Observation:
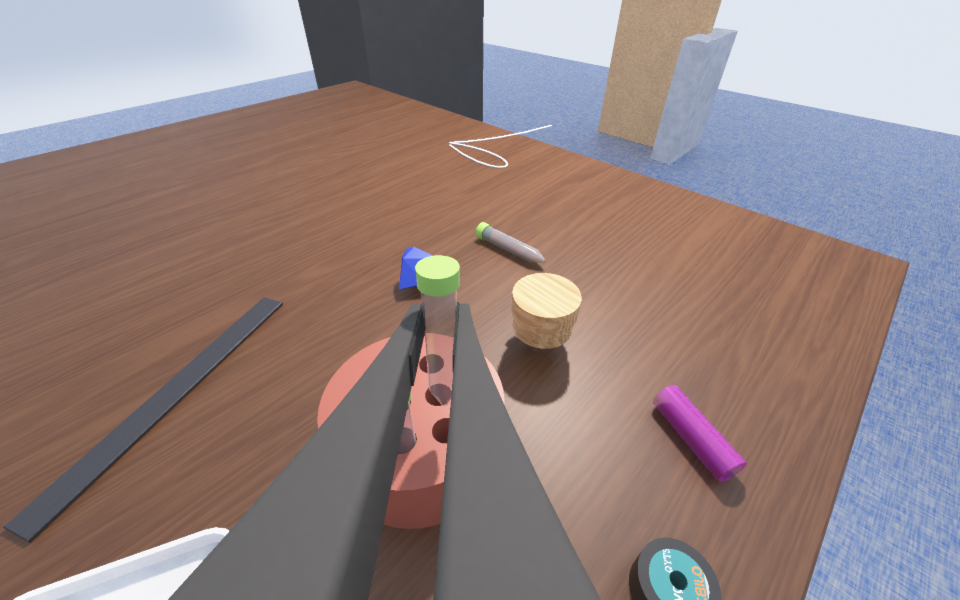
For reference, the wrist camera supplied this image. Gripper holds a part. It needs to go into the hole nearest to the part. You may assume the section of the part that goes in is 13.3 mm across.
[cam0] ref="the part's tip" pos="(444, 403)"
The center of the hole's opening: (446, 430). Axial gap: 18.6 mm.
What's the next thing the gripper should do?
Swing the part's tail end 4.7° nearer to the camera, pivoting on its tip. Shift the part 3 mm nearer to the camera. Then slide it straight in.
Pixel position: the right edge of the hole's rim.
(460, 428)
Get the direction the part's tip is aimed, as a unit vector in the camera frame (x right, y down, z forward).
[-0.01, 0.81, 0.59]
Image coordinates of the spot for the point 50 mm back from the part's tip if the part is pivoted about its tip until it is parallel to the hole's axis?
(438, 328)
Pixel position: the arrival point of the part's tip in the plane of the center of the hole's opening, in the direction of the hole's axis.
(446, 425)
